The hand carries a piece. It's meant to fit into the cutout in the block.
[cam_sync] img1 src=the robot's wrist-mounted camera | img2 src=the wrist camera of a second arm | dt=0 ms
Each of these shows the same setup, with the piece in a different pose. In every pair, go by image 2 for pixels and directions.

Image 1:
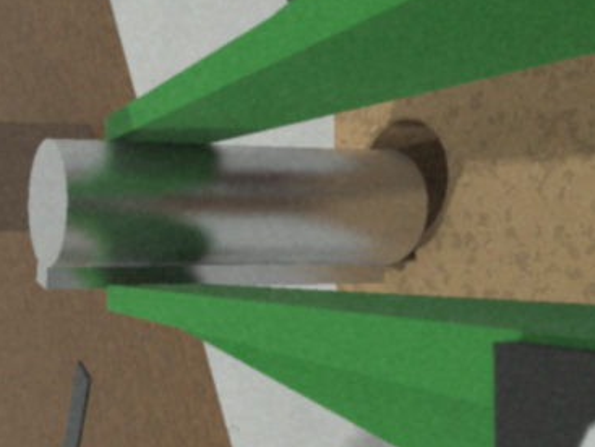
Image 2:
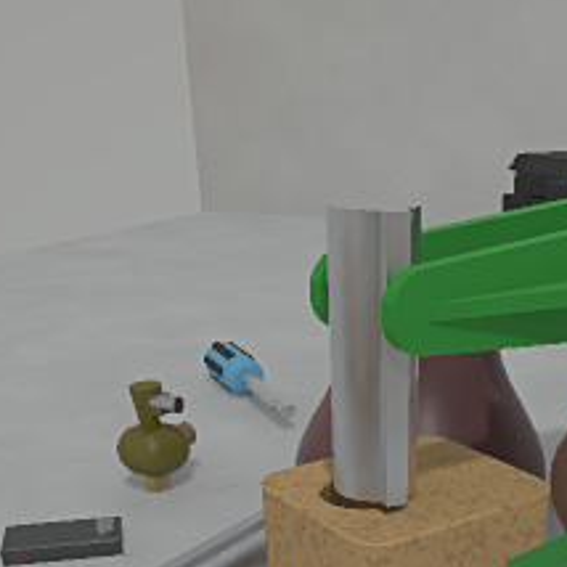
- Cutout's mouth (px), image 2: (363, 491)
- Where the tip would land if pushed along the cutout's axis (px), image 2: (375, 497)

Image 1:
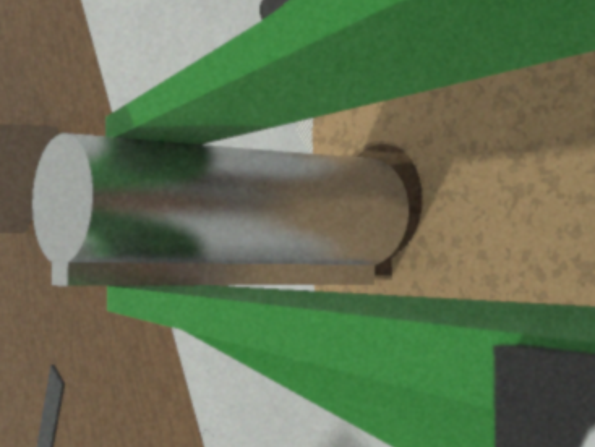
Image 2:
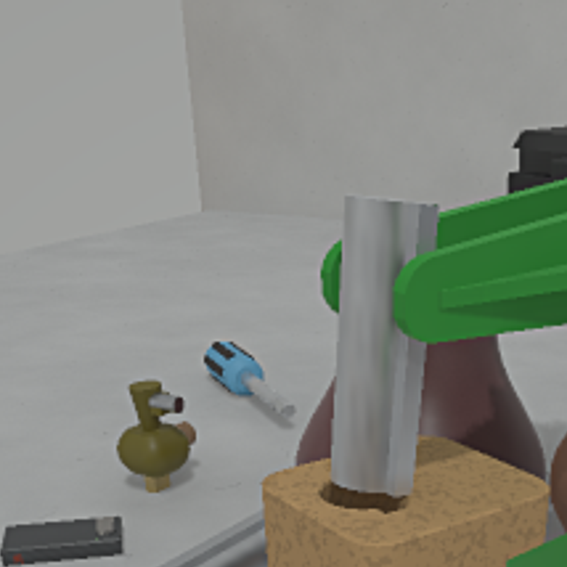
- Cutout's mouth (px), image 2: (363, 491)
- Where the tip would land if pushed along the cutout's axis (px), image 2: (370, 493)

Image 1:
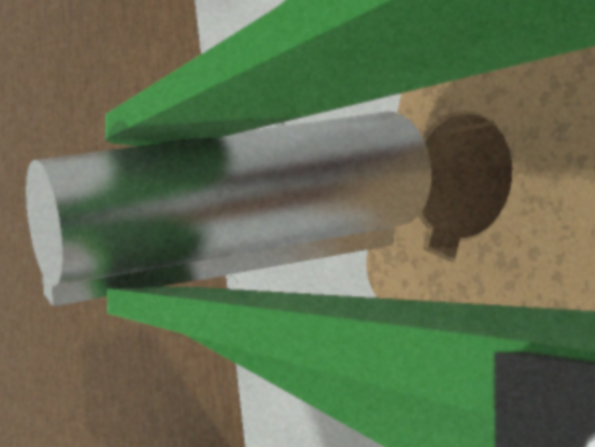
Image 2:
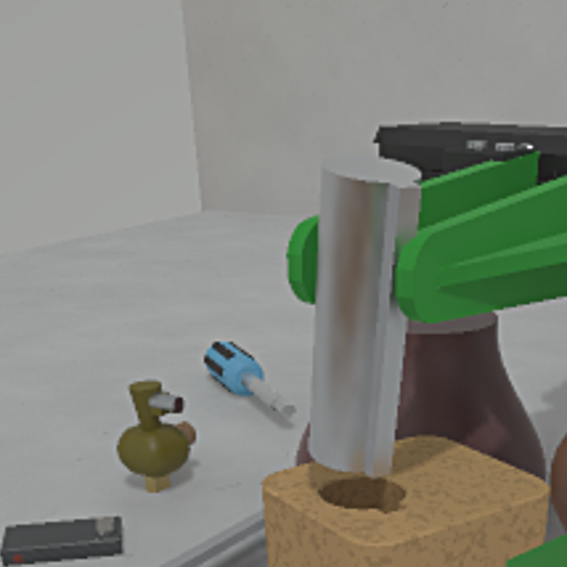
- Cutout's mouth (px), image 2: (363, 491)
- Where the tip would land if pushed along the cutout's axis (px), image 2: (351, 494)

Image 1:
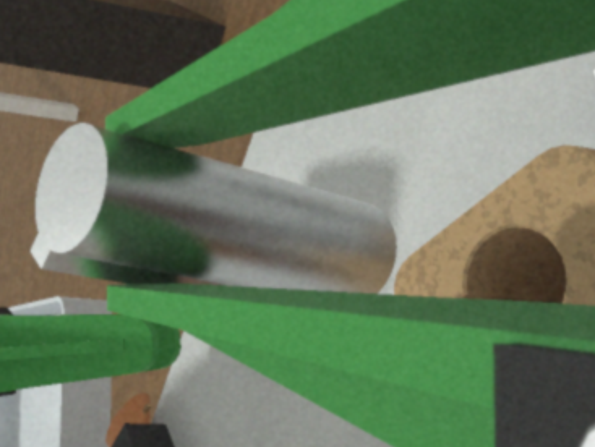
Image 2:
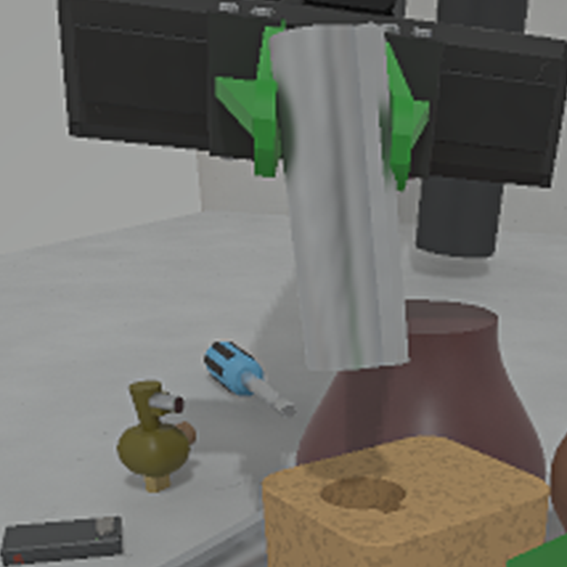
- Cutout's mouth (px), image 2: (363, 491)
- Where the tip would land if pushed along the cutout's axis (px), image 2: (354, 501)
